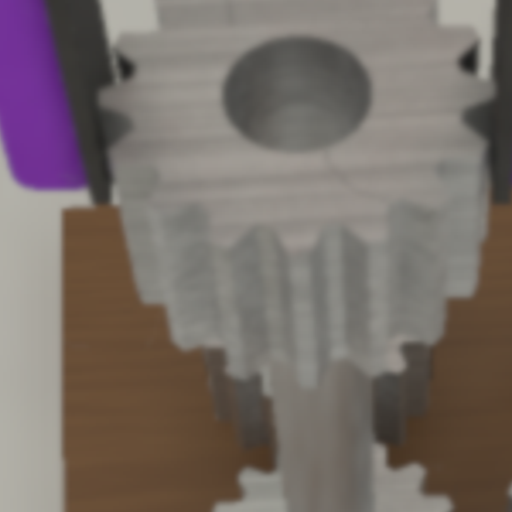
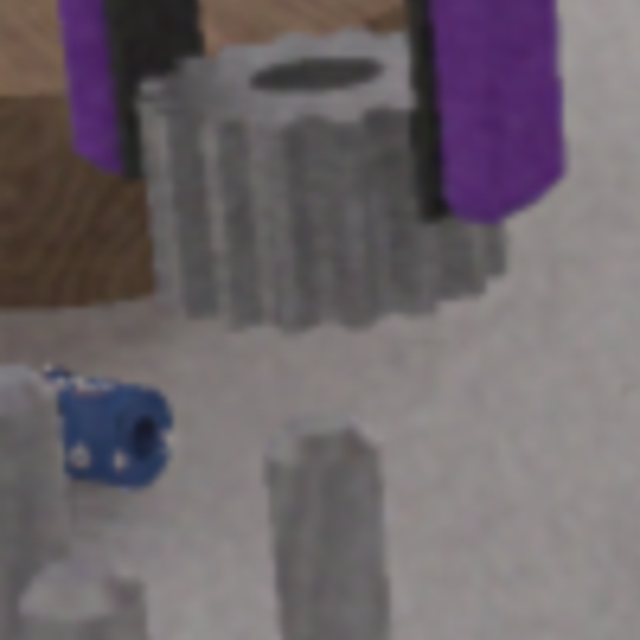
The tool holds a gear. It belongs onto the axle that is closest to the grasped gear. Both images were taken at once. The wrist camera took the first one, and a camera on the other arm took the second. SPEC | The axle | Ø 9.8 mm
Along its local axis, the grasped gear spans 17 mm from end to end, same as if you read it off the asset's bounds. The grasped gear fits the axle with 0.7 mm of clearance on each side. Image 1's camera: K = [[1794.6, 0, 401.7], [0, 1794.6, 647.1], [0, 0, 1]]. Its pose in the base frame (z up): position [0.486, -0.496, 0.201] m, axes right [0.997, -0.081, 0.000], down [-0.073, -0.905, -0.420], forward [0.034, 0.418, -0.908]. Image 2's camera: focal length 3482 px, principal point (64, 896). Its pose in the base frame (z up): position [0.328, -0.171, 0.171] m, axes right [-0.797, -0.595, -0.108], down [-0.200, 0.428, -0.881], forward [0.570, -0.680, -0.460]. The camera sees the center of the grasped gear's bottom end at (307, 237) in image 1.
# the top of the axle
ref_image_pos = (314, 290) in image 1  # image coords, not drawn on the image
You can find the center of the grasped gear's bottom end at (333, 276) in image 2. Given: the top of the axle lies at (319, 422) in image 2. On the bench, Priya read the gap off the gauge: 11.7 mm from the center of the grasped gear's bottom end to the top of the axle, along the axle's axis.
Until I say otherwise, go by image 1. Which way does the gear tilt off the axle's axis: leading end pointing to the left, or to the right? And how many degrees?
0°

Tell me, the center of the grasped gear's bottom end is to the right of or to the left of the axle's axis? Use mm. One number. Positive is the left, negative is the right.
0.2

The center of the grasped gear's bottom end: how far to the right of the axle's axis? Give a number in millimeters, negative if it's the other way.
-0.2

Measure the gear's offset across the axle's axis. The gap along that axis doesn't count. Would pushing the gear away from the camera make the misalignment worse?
No

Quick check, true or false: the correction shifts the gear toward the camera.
False

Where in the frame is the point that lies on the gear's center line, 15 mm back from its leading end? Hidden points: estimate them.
(298, 111)

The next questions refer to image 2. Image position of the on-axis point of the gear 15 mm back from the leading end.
(319, 98)

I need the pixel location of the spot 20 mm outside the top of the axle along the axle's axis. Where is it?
(301, 190)

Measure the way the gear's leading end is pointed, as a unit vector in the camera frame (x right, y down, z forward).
[0.11, 0.88, 0.46]

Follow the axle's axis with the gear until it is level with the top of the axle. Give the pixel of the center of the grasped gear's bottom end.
(343, 409)

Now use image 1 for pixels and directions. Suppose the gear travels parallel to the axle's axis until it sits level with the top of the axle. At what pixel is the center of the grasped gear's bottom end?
(313, 320)
